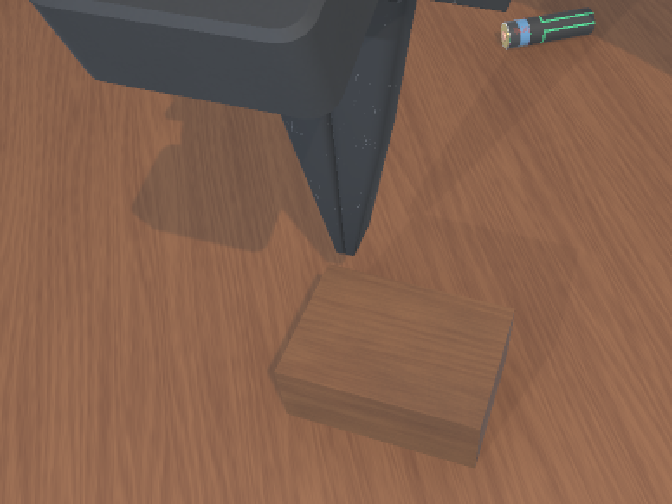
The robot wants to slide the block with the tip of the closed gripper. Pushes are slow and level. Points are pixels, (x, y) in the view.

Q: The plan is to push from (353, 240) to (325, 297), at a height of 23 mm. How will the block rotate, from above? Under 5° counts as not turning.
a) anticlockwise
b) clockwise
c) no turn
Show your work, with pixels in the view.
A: In the view, it goes mostly down.
The center of mass is at (398, 362). Projected to the push's height, it's at (398, 348).
The push's line passes left of the center of mass.
Pushing down, left of the center of mass, turns it counterclockwise.
Answer: a
